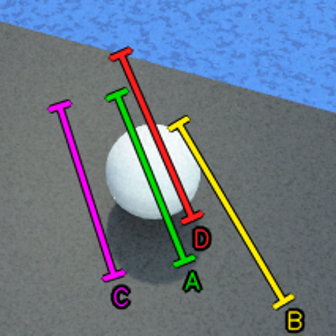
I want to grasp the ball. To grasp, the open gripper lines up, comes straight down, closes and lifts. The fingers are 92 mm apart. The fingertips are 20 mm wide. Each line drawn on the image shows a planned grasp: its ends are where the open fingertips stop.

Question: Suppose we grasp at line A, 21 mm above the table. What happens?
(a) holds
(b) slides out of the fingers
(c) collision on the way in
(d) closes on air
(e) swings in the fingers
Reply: a
